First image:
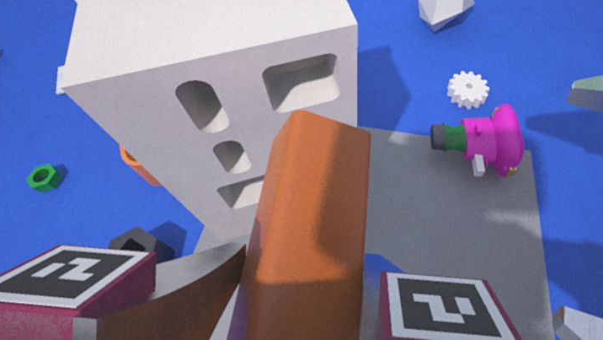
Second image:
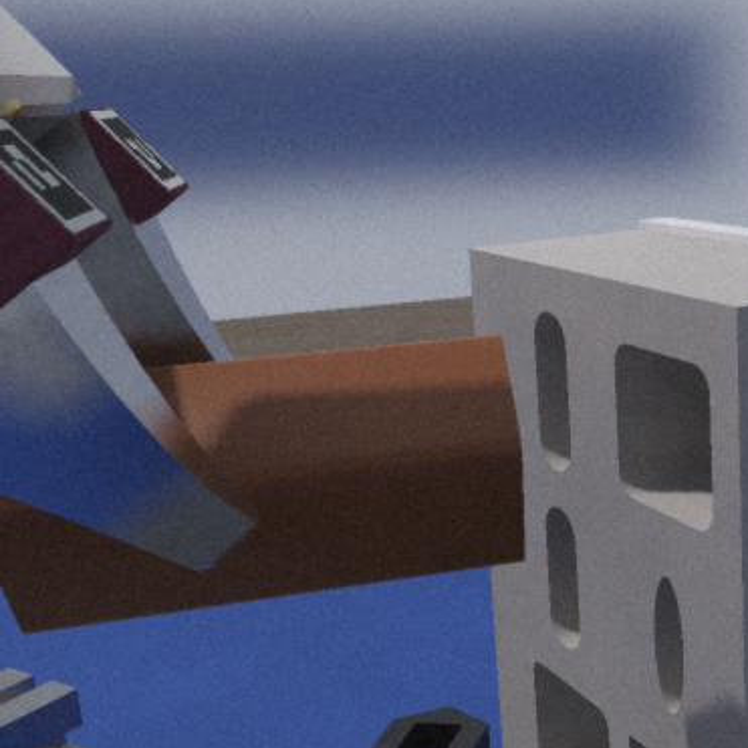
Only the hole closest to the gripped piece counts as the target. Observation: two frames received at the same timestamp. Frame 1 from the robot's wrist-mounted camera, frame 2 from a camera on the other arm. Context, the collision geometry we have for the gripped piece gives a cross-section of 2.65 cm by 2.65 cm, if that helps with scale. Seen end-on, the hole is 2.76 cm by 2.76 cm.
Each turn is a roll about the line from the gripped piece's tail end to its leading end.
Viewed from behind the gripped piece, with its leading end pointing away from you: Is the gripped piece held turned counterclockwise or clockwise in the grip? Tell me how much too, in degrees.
Clockwise, 27°
